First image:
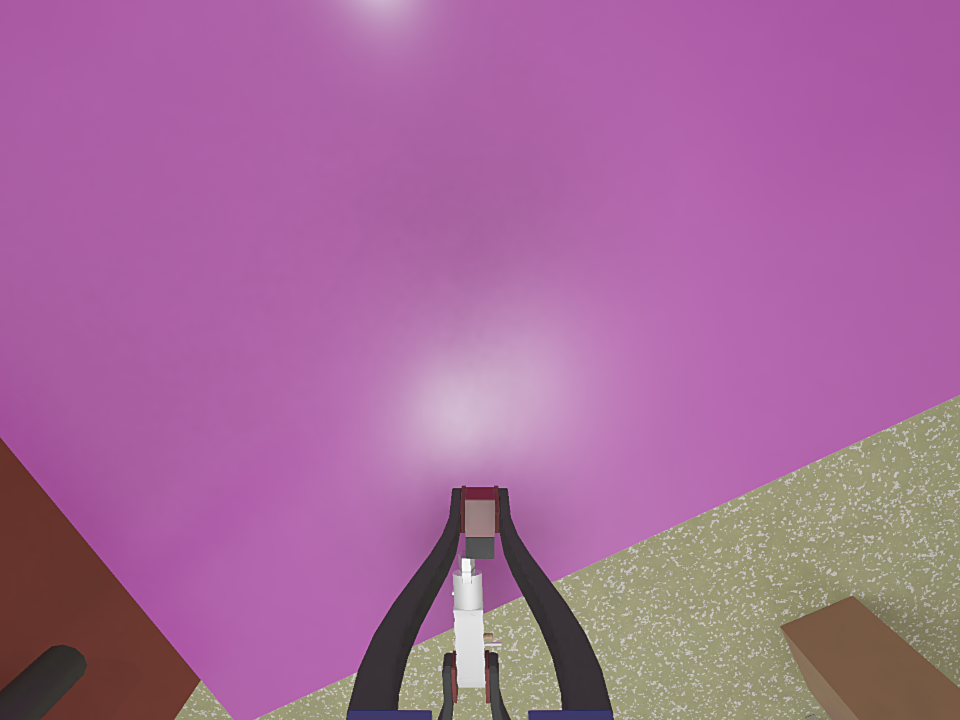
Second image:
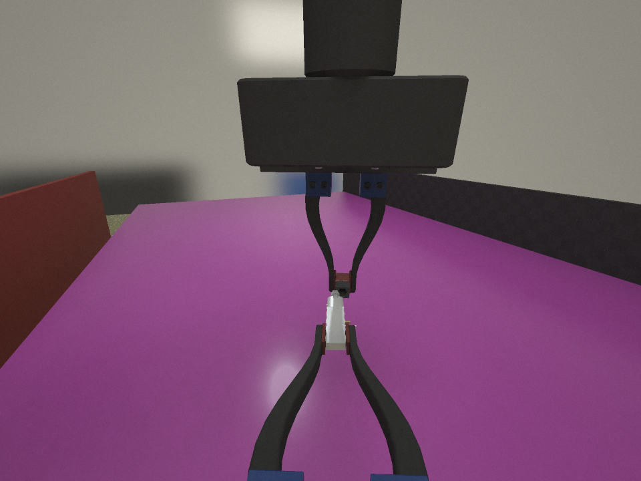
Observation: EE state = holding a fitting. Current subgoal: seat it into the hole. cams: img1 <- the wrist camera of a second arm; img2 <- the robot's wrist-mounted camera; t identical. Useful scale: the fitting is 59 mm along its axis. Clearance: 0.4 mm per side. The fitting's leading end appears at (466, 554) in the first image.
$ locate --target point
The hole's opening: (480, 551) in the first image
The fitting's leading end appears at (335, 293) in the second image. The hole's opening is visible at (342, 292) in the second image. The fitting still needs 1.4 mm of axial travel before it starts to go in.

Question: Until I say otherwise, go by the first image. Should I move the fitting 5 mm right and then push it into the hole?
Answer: Yes. It's already straight, so go ahead.
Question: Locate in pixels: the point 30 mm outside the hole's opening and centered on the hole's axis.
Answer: (480, 619)
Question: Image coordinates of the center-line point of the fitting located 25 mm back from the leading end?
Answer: (468, 610)
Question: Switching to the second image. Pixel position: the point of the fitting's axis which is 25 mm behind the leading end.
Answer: (335, 311)
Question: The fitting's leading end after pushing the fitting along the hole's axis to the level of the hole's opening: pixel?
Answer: (335, 292)
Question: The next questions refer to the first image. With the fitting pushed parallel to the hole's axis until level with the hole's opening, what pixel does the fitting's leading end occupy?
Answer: (466, 550)
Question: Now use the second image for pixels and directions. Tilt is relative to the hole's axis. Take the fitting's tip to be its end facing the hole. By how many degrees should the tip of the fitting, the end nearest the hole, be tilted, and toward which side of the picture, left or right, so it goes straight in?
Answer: 1.9° to the right
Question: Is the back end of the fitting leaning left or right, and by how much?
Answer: Right, 1.9°
